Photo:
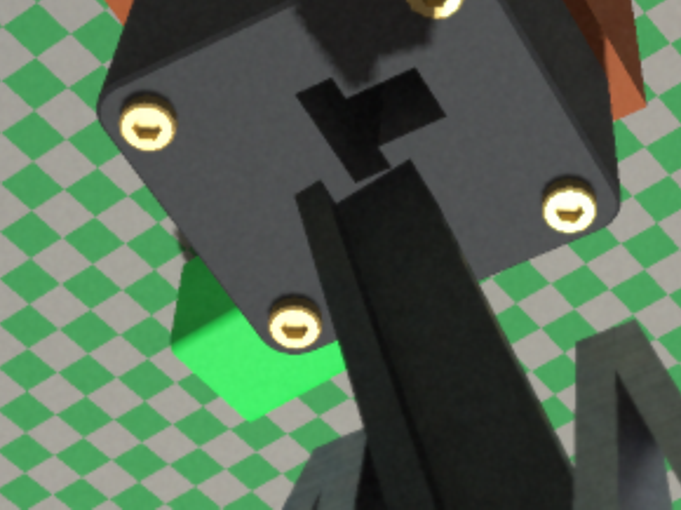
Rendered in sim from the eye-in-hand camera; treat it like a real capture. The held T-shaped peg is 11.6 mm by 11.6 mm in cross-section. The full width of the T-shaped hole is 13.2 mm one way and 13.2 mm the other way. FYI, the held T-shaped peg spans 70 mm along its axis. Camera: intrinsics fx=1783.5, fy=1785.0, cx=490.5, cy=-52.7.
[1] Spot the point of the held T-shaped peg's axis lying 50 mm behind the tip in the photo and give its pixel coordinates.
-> [473, 451]

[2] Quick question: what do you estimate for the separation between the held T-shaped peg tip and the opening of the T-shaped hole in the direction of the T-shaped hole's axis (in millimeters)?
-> 18 mm

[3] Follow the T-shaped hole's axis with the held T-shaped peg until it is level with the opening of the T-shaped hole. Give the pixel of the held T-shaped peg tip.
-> [383, 113]

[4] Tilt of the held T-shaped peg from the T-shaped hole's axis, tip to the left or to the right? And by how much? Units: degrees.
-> Left, 10.2°

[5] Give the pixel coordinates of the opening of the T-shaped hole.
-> [377, 115]

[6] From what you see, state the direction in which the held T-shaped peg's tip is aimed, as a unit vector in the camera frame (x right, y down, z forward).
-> [-0.21, -0.21, 0.96]

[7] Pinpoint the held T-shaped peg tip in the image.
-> [373, 210]

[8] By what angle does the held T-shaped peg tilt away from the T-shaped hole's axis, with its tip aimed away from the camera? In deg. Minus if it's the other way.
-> 16.7
